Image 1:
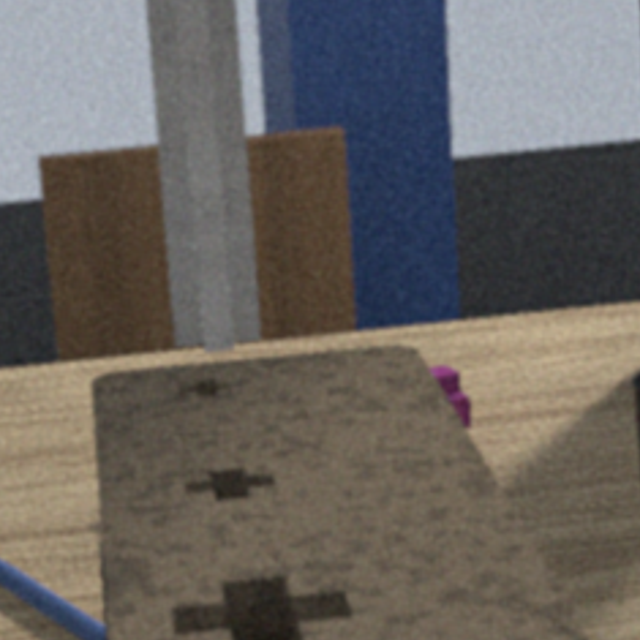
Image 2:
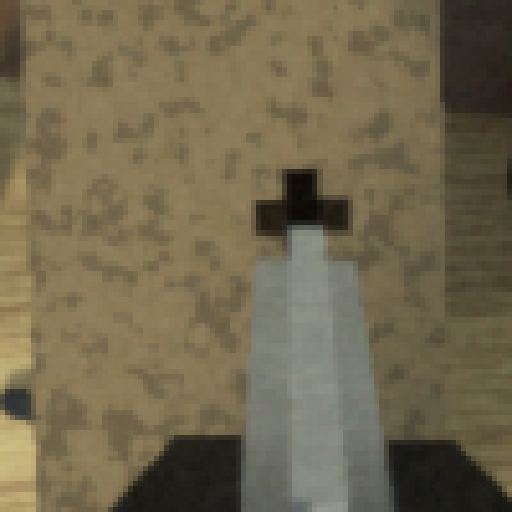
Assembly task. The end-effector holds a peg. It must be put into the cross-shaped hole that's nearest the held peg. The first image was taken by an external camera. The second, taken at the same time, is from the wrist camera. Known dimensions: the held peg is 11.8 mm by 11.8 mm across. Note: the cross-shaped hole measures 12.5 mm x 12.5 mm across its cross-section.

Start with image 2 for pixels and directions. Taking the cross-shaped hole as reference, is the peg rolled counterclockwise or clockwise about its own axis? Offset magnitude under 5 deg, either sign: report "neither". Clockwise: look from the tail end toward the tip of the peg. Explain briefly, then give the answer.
Across its tip, its midline runs from (255, 275) to (354, 277)
Matched to the cross-shaped hole, that would run from (255, 277) to (354, 275)
So it's rolled about 2° clockwise
Answer: neither
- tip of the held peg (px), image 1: (217, 339)
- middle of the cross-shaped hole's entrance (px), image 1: (229, 483)
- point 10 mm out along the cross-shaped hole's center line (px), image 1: (224, 416)
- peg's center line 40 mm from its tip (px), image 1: (194, 49)
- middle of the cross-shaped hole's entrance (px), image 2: (303, 216)
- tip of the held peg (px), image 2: (304, 276)
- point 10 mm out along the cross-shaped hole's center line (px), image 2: (304, 237)
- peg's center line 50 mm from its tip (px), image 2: (312, 449)
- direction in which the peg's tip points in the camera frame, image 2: [0.02, -0.03, 1.00]
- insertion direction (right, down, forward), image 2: [0.02, -0.03, 1.00]
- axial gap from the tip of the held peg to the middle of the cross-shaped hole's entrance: 20.7 mm
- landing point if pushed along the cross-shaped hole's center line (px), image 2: (302, 229)
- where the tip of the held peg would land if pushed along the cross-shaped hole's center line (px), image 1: (228, 479)
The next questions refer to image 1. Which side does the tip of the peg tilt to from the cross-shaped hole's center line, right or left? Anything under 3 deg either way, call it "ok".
ok
